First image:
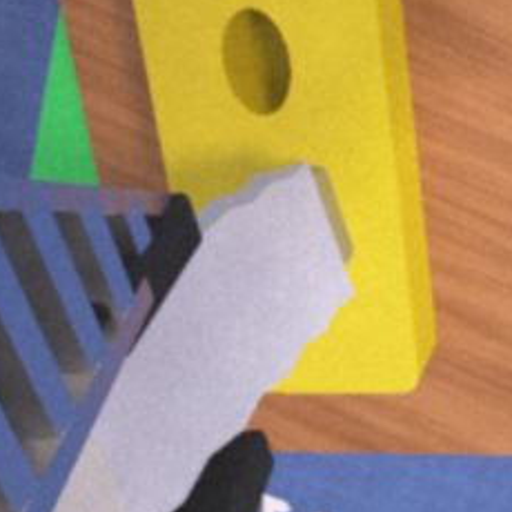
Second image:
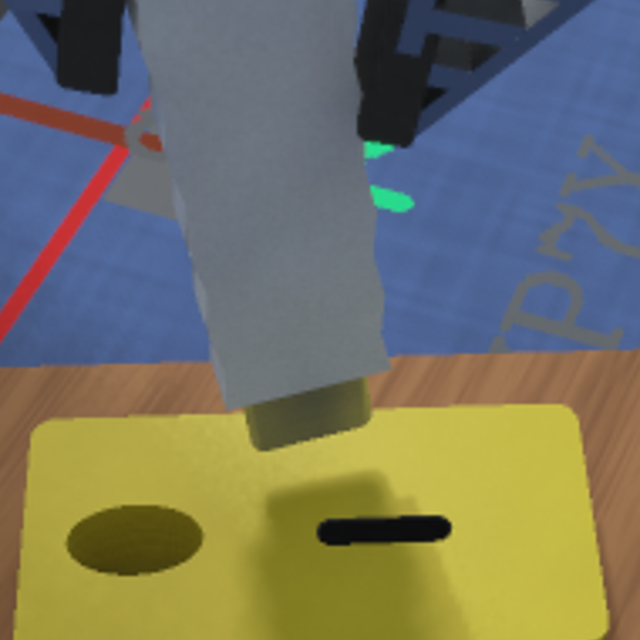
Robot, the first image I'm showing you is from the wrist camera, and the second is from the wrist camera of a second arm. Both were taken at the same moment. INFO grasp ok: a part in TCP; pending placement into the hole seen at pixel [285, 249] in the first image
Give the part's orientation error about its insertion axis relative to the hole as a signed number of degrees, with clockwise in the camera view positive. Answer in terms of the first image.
-13.2°

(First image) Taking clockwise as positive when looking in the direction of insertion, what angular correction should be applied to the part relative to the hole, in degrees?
13.2°

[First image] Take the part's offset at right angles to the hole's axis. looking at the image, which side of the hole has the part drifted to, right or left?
right

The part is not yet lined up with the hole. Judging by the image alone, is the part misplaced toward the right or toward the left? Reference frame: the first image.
Toward the right

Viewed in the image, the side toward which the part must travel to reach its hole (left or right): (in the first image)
Left

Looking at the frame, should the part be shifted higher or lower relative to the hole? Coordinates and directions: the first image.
Lower

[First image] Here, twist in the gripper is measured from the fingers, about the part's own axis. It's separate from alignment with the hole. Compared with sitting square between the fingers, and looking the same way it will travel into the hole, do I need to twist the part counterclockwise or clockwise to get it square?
clockwise

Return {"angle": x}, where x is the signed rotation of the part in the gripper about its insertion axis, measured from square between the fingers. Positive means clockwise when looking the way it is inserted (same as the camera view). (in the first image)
{"angle": -13.5}

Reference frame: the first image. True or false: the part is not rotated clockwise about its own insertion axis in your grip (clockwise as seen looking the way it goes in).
True

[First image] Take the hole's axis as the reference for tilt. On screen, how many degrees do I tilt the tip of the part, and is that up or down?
3.7°, up

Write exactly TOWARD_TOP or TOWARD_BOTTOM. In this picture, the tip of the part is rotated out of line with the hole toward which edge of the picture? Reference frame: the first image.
TOWARD_BOTTOM
